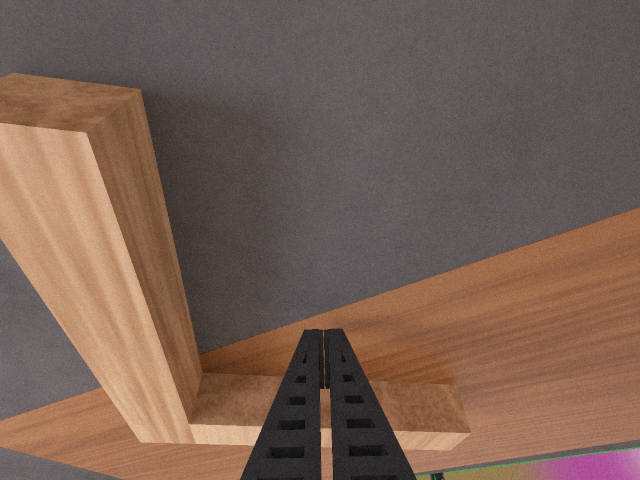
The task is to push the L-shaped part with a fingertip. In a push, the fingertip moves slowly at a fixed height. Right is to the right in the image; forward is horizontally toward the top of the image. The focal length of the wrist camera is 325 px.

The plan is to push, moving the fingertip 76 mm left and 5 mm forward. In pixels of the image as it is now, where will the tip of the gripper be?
[72, 327]

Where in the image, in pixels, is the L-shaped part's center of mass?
[244, 375]

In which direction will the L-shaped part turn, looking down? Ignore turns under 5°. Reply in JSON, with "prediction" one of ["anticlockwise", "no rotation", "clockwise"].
{"prediction": "anticlockwise"}

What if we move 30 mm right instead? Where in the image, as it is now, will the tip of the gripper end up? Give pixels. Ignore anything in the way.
[417, 331]
